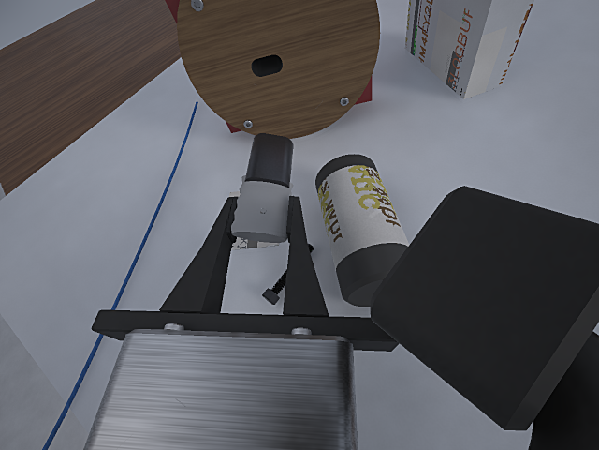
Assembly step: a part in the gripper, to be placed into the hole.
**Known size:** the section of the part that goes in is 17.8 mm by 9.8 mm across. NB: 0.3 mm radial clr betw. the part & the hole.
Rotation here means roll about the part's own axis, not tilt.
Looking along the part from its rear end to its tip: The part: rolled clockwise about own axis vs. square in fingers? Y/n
yes

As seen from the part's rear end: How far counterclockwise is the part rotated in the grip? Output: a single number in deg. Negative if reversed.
-14

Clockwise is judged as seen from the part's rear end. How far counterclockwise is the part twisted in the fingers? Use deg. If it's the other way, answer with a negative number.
-14

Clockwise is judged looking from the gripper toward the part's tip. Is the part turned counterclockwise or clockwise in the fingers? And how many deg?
14° clockwise
